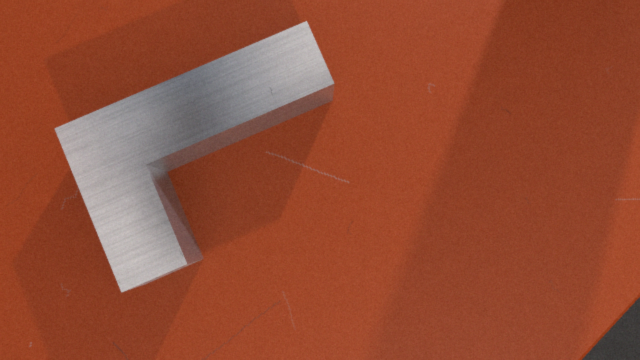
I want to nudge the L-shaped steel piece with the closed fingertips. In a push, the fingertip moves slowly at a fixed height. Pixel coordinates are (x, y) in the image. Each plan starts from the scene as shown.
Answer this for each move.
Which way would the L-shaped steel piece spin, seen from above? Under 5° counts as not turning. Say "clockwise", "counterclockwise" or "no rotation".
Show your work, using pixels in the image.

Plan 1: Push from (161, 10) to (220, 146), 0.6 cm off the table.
Center of mass: (187, 145)
Looking along the push, its line passes 1.1 cm left of the center of mass.
Pushing on the left turns it clockwise.
Answer: clockwise

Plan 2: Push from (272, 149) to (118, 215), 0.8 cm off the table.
Center of mass: (187, 145)
Looking along the push, its line passes 1.4 cm left of the center of mass.
Pushing on the left turns it clockwise.
Answer: clockwise

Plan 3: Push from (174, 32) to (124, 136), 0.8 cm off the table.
Center of mass: (187, 145)
Looking along the push, its line passes 2.8 cm right of the center of mass.
Pushing on the right turns it counterclockwise.
Answer: counterclockwise

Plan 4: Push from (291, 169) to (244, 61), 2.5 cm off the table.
Center of mass: (187, 145)
Looking along the push, its line passes 3.6 cm right of the center of mass.
Pushing on the right turns it counterclockwise.
Answer: counterclockwise

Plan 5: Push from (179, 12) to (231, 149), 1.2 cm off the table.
Center of mass: (187, 145)
Looking along the push, its line passes 1.6 cm left of the center of mass.
Pushing on the left turns it clockwise.
Answer: clockwise

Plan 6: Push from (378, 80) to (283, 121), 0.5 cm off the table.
Center of mass: (187, 145)
Looking along the push, its line passes 0.4 cm left of the center of mass.
That leaves almost no lever to turn it.
Answer: no rotation
